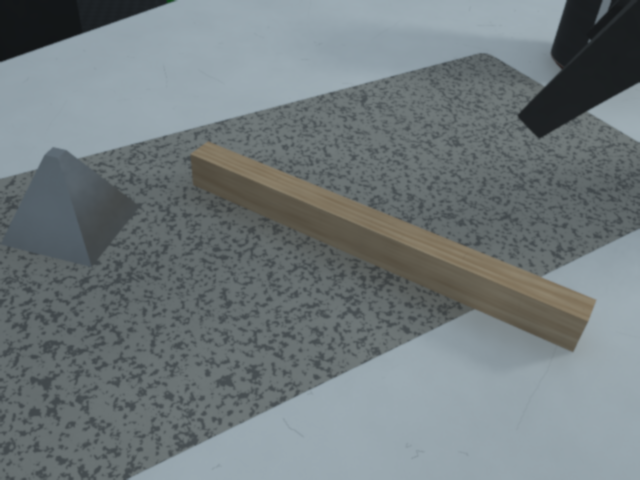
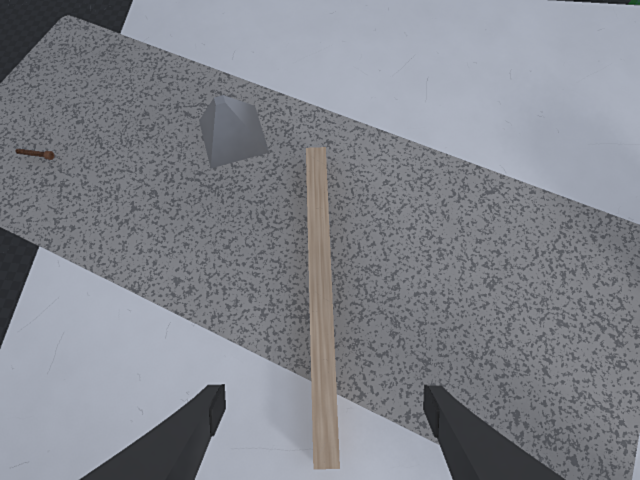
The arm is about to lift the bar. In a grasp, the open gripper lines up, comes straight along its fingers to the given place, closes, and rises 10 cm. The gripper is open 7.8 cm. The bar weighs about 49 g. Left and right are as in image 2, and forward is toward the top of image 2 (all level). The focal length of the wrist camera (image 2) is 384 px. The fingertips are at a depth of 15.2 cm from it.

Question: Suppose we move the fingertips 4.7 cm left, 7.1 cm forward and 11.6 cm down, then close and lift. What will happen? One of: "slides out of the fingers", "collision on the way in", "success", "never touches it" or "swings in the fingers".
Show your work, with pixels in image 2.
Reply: Open fingertips: (209, 288) and (314, 288)
Their height above the table: 0.9 cm
Way in: a finger hits the bar at (313, 302).
Answer: collision on the way in

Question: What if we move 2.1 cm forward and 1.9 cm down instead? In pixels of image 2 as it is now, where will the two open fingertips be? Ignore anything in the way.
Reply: (239, 344) and (409, 344)

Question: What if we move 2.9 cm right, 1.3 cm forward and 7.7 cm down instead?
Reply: (307, 367) and (439, 367)

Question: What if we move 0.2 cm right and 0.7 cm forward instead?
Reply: (231, 376) and (425, 376)

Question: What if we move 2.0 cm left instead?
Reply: (175, 395) and (371, 396)
